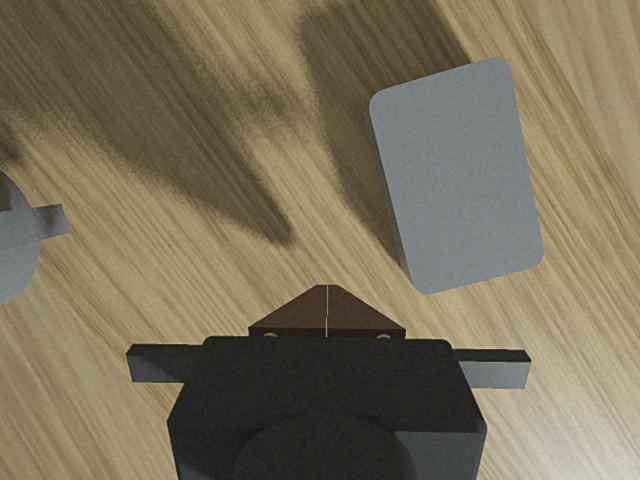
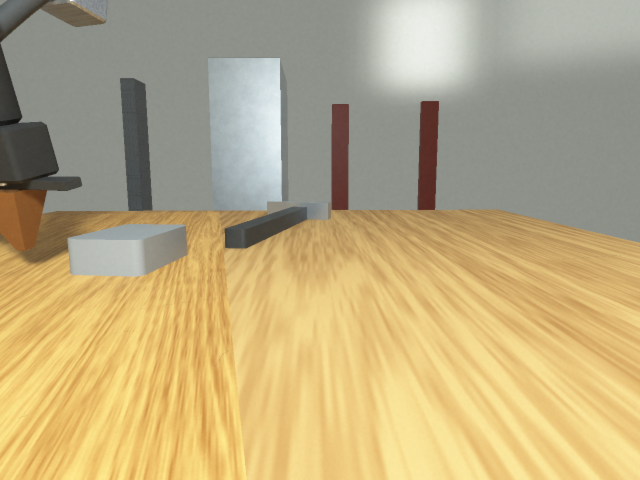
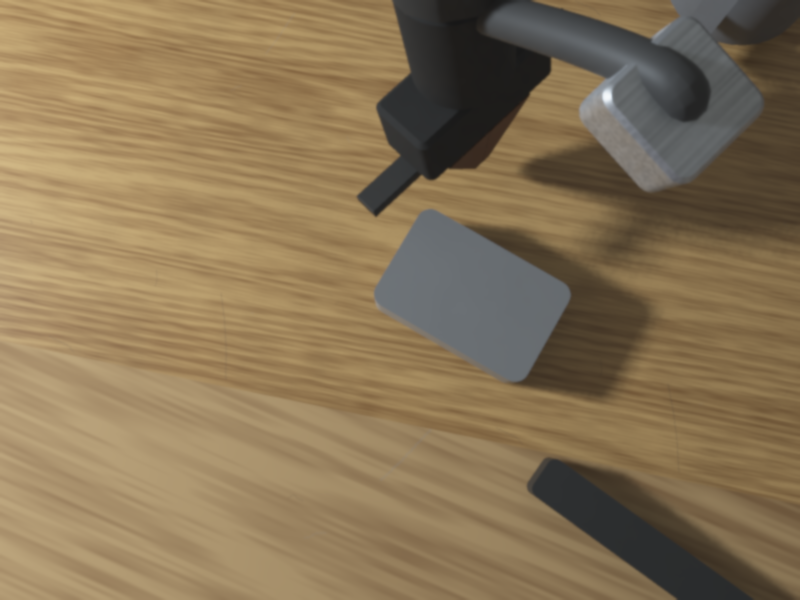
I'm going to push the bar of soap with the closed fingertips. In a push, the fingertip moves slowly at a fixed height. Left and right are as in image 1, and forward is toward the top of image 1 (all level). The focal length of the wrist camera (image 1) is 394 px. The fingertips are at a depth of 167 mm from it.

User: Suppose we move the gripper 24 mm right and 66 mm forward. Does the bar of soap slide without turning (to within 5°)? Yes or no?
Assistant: No
